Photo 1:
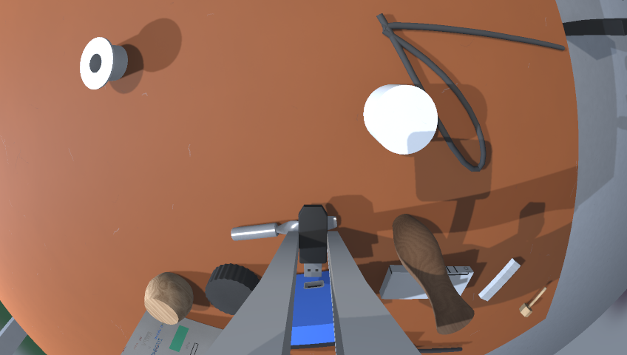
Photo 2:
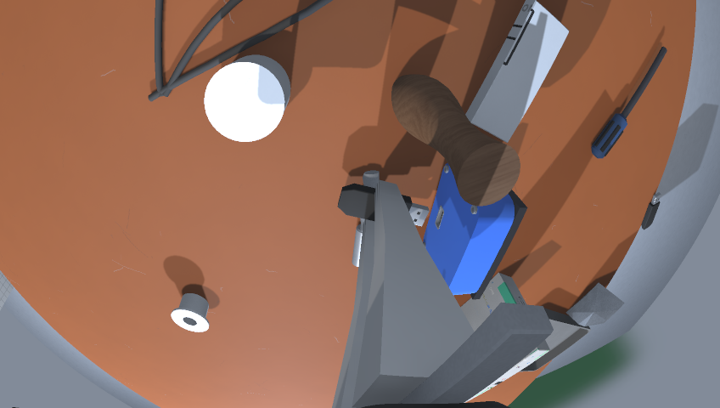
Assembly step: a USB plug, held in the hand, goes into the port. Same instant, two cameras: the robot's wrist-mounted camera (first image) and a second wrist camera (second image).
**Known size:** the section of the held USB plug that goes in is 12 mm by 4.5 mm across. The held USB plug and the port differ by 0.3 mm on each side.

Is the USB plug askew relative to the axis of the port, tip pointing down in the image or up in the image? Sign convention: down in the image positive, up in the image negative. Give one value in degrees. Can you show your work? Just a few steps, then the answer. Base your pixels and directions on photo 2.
Tip at [425, 216]
50 mm back along its center line: [343, 197]
If it were straight, that would be at [341, 215]
The difference has a component of 17.9 px up in the image
At about 1.78 px/mm, that's 17.9 / 1.78 = 10.1 mm
Its rear end leans asin(10.1 / 50) = 12° that way, so its tip points down in the image
Answer: 12

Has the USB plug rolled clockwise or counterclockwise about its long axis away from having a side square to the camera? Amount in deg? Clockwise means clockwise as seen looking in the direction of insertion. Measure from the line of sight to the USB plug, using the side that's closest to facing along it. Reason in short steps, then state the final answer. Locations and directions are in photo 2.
Across its tip, its midline runs from [421, 224] to [428, 208]
Square to the camera, that would run from [422, 226] to [427, 206]
So it's rolled about 32° clockwise
Answer: 32 deg clockwise

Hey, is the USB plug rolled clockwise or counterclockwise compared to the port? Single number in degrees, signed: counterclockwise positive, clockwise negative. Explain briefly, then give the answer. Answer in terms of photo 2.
Across its tip, its midline runs from [421, 224] to [428, 208]
Matched to the port, that would run from [421, 224] to [429, 208]
So it's rolled about 1° counterclockwise
Answer: 1
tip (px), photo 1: [312, 275]
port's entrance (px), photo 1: [313, 284]
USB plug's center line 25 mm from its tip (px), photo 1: [312, 244]
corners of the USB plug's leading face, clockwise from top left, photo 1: [304, 273], [321, 273], [321, 277], [304, 277]
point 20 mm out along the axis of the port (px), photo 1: [309, 264]
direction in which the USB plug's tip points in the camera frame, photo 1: [0.00, 0.97, 0.25]
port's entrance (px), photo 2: [439, 217]
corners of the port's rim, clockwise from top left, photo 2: [440, 206], [443, 211], [438, 228], [435, 223]
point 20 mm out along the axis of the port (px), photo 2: [408, 217]
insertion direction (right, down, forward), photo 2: [0.99, 0.02, 0.14]
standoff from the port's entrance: 9.8 mm
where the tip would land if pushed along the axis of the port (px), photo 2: [440, 216]
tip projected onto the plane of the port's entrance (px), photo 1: [315, 284]
